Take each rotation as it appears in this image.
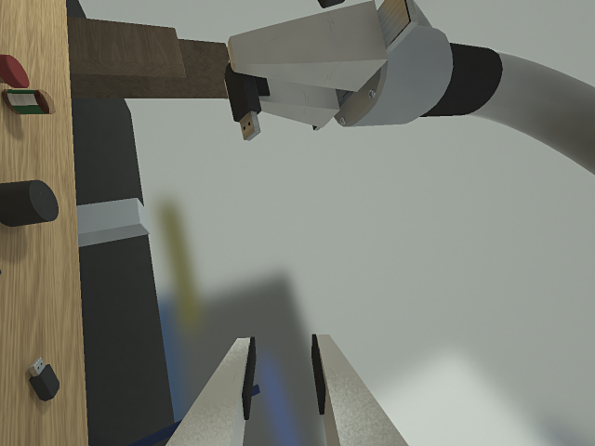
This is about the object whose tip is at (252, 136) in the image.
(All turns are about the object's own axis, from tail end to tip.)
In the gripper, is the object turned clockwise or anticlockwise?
clockwise
